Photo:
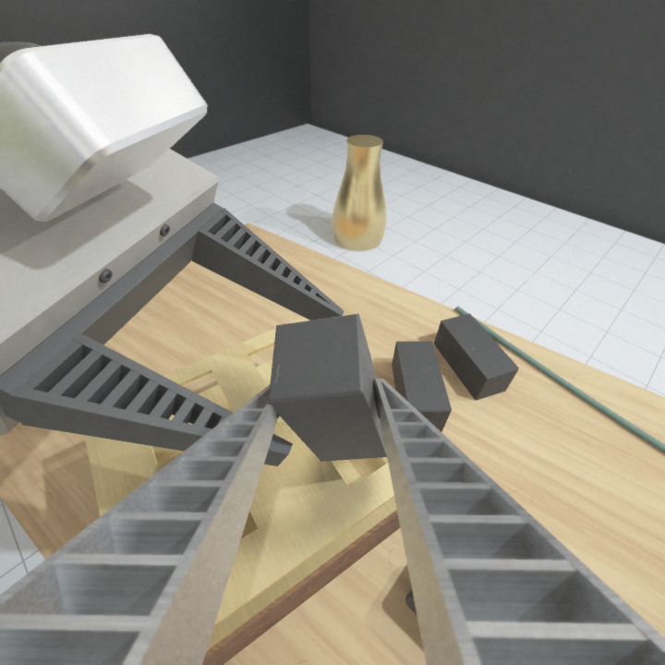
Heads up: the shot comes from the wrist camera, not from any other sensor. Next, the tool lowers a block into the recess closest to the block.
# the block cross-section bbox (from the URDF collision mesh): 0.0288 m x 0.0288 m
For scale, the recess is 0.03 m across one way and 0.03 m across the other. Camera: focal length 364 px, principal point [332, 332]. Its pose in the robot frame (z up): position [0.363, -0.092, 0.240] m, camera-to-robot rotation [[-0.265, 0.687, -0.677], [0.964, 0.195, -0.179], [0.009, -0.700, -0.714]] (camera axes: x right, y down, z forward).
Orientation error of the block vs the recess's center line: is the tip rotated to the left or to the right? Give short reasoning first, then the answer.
Tip at [352, 427]
50 mm back along its center line: [326, 376]
If it were straight, that would be at [359, 355]
The difference has a component of 29.8 px to the left
At about 2.86 px/mm, that's 29.8 / 2.86 = 10.4 mm
Its back end leans asin(10.4 / 50) = 12° that way, so its tip points to the right
Answer: Right

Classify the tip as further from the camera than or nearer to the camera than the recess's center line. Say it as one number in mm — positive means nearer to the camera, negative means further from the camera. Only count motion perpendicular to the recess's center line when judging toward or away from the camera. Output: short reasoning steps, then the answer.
Tip at [352, 427], recess at [356, 446]
Gap along the axis ≈ 21.1 mm
Pushed straight in, it lands at [350, 449]
Its miss has a component of 4.0 px nearer to the camera
Scale that way ≈ 1.87 px/mm
Offset = 4.0 / 1.87 = 2.1 mm
Answer: +2.1

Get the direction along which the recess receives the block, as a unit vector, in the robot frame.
[0.00, 0.00, -1.00]

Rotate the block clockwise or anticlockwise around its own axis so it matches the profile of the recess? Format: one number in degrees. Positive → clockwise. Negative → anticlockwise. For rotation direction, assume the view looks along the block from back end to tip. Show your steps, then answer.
Across its tip, its midline runs from [323, 430] to [382, 425]
Matched to the recess, that would run from [328, 446] to [376, 409]
So it's rolled about 34° clockwise
Answer: -34

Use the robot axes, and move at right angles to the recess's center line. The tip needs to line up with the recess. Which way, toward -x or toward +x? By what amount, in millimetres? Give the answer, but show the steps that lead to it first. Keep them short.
Move to the right ≈ 2.9 mm, along [-0.13, 0.99, 0.00]
Move further from the camera ≈ 2.1 mm, along [-0.99, -0.13, 0.00]
x: 2.9 × -0.13 + 2.1 × -0.99 = -2.5 mm
Answer: 2.5 mm -x

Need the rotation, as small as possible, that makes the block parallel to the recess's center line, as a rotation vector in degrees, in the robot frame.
[-11, -13, 0]

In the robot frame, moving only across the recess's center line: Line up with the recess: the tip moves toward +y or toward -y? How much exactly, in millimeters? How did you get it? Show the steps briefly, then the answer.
Move to the right ≈ 2.9 mm, along [-0.13, 0.99, 0.00]
Move further from the camera ≈ 2.1 mm, along [-0.99, -0.13, 0.00]
y: 2.9 × 0.99 + 2.1 × -0.13 = 2.6 mm
Answer: 2.6 mm +y

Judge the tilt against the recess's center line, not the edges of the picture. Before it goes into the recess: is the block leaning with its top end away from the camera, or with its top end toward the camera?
toward

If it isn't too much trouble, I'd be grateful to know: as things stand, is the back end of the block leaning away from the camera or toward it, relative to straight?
Toward
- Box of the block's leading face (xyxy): [323, 397, 385, 460]
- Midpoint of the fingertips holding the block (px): [330, 386]
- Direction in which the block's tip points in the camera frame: [0.22, 0.56, 0.80]
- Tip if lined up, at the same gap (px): [359, 424]
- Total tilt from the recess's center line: 17°
